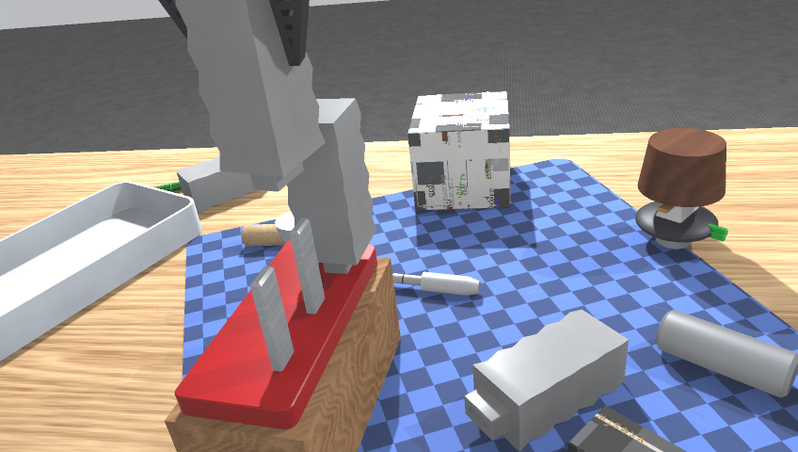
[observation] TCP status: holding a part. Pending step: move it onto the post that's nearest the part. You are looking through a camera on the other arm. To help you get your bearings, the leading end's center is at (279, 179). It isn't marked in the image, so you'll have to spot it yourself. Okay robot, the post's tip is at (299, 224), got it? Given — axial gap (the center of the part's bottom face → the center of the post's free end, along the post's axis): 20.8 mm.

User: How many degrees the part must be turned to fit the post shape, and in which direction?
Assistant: 8° counterclockwise
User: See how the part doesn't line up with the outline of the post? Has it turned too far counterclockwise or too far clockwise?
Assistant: clockwise
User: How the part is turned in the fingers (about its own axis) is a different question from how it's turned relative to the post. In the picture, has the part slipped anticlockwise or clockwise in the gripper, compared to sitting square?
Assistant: clockwise
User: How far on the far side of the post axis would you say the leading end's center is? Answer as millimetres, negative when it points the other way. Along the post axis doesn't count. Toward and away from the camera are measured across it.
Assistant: +3
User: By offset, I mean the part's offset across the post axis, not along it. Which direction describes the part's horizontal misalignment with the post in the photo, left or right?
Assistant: Left
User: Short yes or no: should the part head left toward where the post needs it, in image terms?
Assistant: No
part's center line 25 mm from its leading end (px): (266, 121)
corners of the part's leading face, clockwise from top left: (252, 189), (279, 167), (304, 170), (278, 192)
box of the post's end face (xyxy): [291, 217, 306, 230]
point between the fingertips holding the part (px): (255, 61)
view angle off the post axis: 62 degrees
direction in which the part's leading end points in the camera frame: [0.10, 0.86, 0.50]
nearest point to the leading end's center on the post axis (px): (290, 180)
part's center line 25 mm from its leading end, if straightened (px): (266, 121)
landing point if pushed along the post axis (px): (288, 223)
